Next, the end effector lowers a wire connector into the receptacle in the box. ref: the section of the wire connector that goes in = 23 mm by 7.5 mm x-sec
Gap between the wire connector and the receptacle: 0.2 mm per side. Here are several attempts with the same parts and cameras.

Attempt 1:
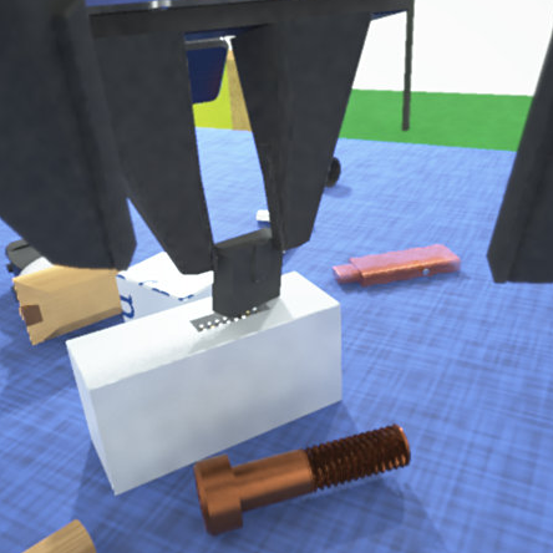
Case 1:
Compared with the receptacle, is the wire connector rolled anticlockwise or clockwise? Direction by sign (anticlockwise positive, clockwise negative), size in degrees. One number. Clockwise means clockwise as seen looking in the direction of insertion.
+24

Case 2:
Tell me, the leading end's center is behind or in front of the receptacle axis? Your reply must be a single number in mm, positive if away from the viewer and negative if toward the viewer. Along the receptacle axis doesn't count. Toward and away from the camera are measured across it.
+2

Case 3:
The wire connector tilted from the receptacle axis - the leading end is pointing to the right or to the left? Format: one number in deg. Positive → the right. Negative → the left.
-7

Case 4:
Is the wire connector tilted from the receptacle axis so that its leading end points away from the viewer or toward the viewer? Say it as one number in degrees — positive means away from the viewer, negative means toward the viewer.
-5

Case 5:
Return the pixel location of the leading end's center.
(247, 303)

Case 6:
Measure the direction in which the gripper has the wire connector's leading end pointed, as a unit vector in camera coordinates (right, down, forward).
[-0.06, 0.92, 0.38]

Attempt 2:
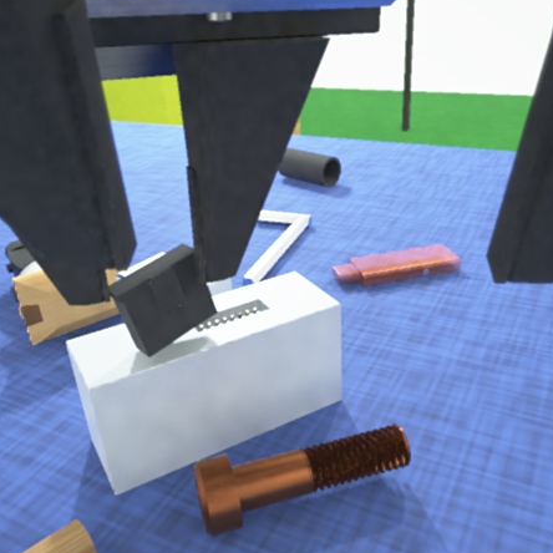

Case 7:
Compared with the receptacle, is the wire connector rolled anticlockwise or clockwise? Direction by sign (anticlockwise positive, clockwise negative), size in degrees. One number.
+10

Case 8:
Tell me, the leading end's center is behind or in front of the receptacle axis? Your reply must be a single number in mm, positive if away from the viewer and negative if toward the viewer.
-10

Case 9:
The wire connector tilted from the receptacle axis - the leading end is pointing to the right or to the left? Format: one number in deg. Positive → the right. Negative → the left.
+12

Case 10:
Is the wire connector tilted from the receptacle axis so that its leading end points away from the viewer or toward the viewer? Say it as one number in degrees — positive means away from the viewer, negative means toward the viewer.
+1

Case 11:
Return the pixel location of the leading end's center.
(178, 330)

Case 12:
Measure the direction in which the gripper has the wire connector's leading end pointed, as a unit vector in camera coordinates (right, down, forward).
[0.24, 0.82, 0.51]

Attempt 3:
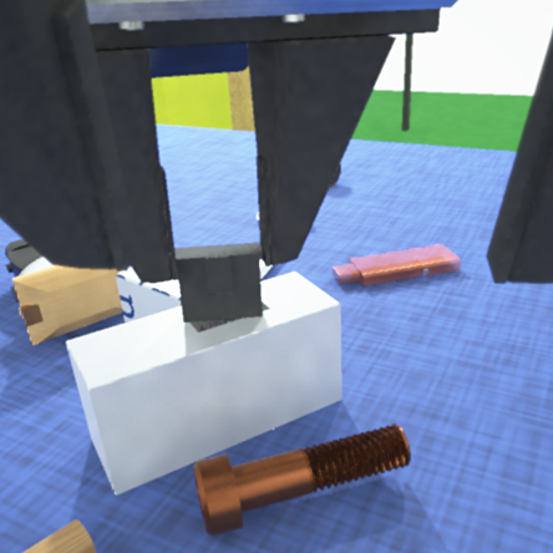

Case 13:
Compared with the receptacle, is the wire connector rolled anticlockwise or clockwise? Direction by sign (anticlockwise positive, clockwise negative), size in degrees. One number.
-23

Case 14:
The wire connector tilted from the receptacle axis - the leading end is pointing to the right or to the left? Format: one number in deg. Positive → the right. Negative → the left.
-2

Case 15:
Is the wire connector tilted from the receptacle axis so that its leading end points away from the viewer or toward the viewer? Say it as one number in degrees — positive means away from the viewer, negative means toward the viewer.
-1

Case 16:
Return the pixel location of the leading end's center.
(222, 313)

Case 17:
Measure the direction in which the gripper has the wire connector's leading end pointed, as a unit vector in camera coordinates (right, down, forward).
[0.02, 0.89, 0.46]

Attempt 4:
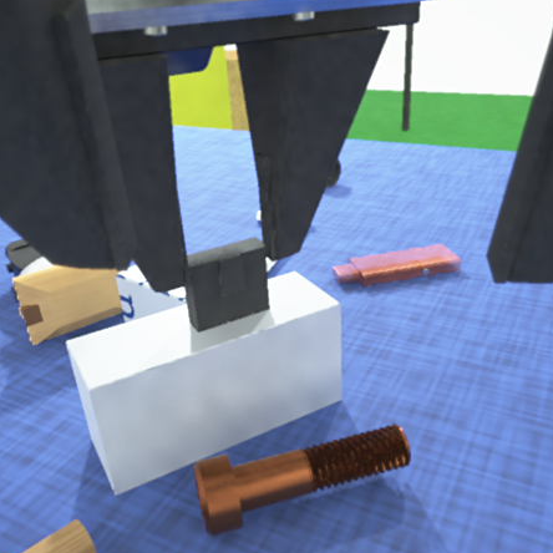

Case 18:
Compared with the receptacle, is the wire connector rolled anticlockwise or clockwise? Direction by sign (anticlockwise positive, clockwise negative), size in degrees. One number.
0

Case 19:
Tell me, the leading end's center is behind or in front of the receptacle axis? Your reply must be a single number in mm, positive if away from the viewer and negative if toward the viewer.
0

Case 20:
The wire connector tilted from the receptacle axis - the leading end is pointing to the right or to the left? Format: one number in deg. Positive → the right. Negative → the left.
0

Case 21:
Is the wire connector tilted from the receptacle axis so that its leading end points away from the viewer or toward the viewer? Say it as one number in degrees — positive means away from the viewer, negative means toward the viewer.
0

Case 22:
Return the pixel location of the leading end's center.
(229, 314)

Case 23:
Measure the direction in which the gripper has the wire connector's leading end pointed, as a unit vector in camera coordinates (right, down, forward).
[0.05, 0.88, 0.47]

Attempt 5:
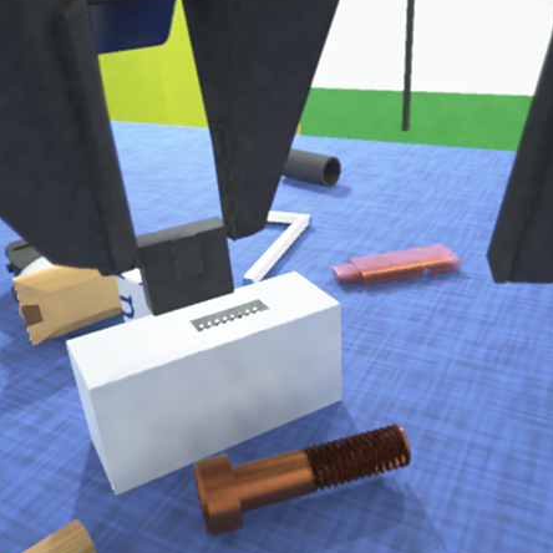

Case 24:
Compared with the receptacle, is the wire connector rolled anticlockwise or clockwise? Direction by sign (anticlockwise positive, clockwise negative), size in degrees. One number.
-3

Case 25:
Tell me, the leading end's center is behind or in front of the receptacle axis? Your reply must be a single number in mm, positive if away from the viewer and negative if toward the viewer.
-8

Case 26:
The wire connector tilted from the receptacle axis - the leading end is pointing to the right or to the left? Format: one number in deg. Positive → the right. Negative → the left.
+2

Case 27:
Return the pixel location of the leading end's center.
(191, 299)

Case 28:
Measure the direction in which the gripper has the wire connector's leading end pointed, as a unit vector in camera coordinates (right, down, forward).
[0.08, 0.88, 0.47]

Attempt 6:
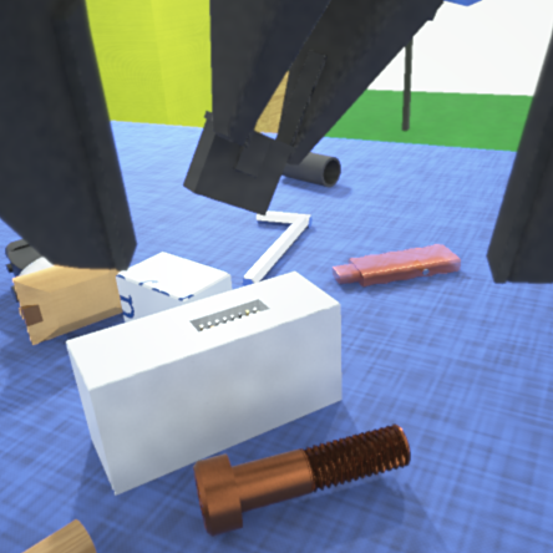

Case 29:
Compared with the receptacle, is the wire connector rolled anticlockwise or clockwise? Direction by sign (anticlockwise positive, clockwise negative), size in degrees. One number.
+1

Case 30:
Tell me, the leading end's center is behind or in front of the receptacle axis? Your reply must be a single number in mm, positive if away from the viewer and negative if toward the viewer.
+1

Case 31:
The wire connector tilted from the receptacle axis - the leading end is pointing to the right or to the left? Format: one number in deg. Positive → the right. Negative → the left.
-27

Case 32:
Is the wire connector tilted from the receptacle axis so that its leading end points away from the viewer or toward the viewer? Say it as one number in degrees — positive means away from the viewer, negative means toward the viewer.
-12

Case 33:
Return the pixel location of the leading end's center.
(224, 201)

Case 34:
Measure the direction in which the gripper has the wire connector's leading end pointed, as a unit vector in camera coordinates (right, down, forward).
[-0.37, 0.91, 0.20]

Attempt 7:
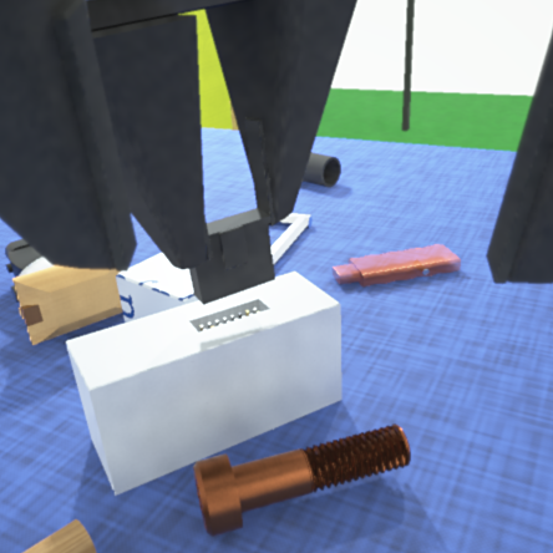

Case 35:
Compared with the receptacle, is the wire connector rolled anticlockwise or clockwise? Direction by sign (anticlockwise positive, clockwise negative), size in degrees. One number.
-2

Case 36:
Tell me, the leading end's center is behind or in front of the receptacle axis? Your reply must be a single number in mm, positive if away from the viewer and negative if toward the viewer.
+1

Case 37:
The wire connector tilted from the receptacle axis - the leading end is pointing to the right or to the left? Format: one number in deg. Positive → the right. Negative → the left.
+3

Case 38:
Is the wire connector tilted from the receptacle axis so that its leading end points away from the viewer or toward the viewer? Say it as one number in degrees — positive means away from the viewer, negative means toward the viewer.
+2

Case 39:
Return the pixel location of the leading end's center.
(235, 287)

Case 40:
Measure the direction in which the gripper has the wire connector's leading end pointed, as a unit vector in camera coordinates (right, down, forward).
[0.10, 0.86, 0.50]

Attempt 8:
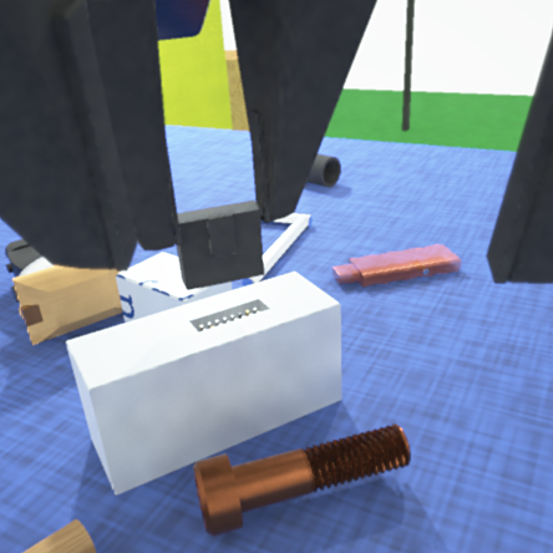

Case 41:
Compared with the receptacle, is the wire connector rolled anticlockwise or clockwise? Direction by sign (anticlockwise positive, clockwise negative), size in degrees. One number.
-10

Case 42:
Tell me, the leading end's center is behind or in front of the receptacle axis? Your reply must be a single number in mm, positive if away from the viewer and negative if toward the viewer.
+2

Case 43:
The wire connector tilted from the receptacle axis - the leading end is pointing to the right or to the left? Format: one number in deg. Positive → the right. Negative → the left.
0

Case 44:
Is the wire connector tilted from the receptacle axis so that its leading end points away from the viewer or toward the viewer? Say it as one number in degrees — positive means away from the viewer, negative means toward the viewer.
0

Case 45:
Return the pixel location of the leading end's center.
(223, 277)

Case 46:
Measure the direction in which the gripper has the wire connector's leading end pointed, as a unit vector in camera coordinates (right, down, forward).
[0.05, 0.88, 0.47]
